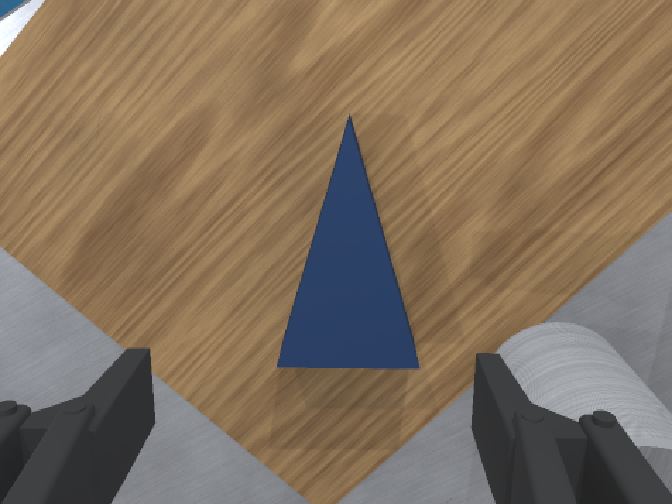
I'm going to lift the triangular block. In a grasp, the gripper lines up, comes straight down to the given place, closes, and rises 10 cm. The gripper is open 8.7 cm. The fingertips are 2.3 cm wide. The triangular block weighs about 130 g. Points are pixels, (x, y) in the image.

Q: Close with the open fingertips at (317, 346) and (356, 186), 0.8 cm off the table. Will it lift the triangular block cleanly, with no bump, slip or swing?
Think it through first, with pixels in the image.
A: Way in: a finger hits the triangular block at (372, 202).
Answer: No.
